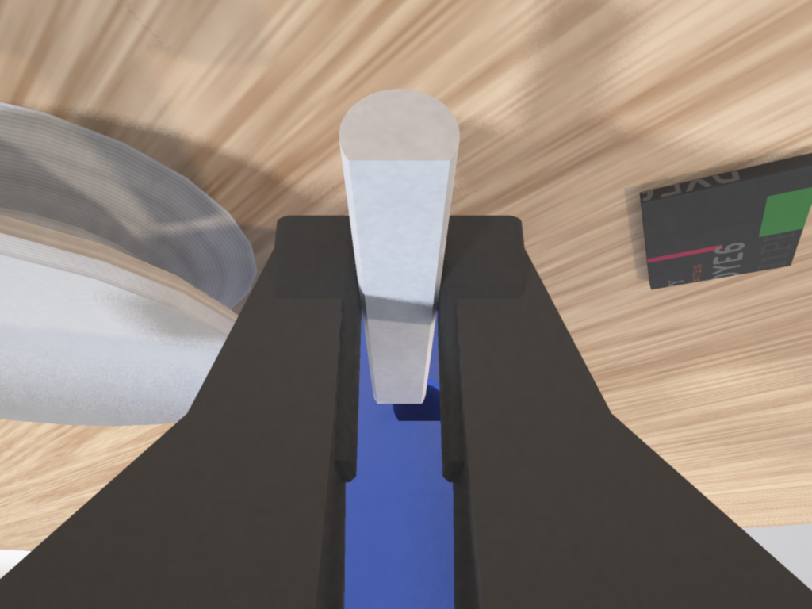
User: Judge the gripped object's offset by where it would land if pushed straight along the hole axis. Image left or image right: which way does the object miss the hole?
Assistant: Image left

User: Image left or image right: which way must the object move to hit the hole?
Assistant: Image right

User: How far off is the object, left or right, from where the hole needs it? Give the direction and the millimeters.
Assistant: 3.6 mm left
